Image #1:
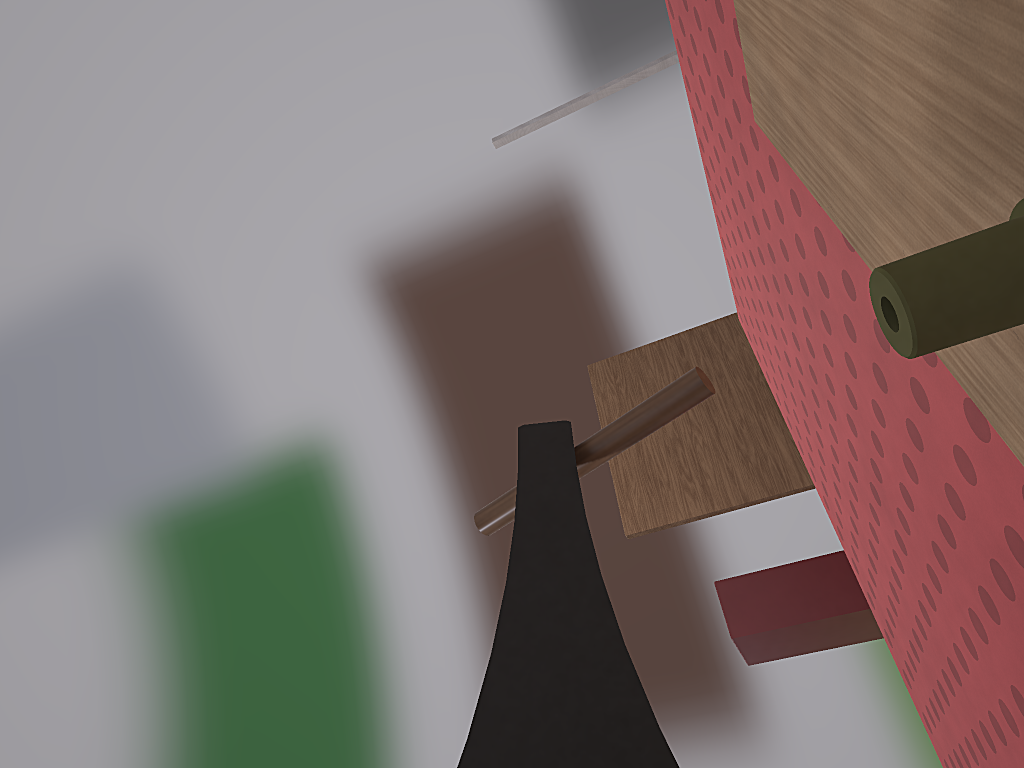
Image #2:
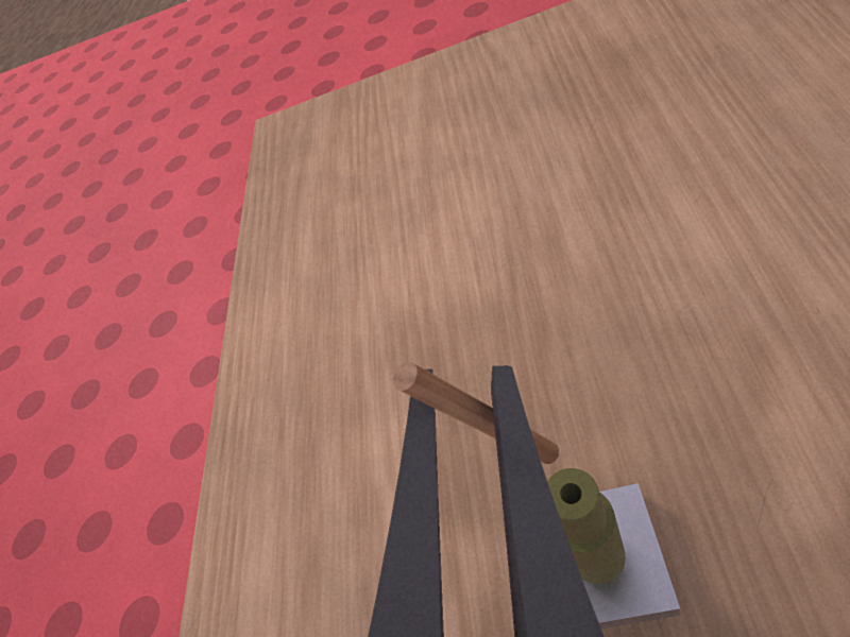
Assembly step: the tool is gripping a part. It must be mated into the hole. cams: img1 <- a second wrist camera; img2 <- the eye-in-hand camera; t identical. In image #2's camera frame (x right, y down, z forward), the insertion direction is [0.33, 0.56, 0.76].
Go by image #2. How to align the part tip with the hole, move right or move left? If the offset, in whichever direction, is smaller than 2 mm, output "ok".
ok

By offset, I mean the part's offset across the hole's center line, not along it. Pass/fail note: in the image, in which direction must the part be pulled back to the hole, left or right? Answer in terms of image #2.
Right

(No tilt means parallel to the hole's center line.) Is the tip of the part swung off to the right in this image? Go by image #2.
Yes.

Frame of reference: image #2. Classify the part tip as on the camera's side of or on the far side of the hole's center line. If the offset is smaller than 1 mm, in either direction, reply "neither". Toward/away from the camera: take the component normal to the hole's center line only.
neither
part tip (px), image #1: x=705, y=380
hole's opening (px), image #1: x=889, y=314
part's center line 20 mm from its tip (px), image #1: x=596, y=450
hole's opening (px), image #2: x=570, y=493
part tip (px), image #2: x=548, y=452
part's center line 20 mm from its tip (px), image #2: x=495, y=424
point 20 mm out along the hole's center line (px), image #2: x=557, y=460
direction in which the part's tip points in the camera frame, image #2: [0.61, 0.41, 0.68]
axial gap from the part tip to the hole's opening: 24 mm
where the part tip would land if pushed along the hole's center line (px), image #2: x=566, y=493
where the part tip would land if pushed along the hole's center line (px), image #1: x=889, y=319

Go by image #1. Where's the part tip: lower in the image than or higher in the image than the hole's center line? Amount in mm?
1 mm lower

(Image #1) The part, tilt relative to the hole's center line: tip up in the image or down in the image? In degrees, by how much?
15 deg up

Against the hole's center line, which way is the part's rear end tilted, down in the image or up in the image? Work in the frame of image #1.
down
